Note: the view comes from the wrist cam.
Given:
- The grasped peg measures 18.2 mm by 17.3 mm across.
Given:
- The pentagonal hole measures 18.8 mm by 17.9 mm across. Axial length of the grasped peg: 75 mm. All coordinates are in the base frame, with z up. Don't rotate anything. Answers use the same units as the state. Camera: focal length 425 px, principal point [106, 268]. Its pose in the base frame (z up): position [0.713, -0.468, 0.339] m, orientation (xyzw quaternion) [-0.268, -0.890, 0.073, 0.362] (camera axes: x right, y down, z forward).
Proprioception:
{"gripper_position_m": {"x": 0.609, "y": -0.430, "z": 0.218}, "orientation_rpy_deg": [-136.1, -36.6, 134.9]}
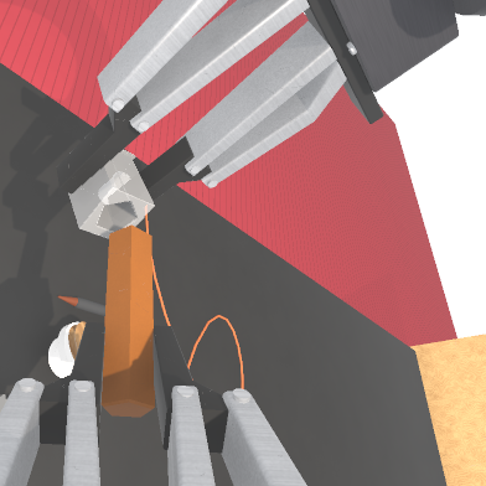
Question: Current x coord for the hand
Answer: 0.609
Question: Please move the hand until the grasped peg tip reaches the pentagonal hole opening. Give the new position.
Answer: {"x": 0.606, "y": -0.441, "z": 0.216}
